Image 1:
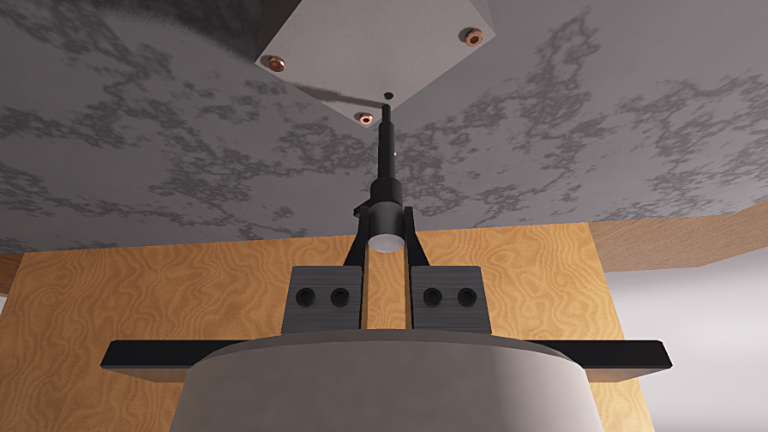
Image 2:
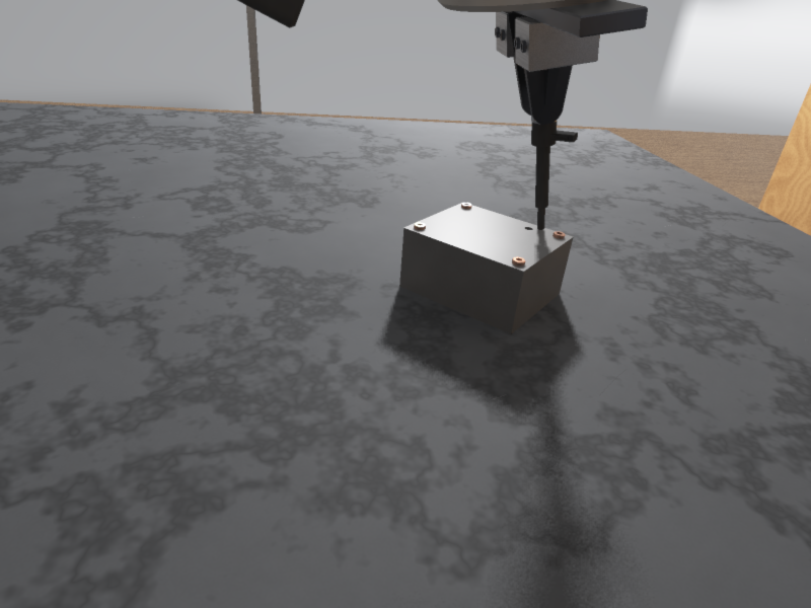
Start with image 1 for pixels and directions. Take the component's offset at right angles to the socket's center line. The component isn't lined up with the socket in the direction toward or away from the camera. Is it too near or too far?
Too far
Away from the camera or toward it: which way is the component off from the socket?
away
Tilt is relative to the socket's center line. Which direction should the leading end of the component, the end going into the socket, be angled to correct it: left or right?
left
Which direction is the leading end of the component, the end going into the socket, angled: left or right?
right
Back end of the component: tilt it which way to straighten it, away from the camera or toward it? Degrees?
Away from the camera, 11°
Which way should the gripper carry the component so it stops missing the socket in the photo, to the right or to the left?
It should carry it to the right.
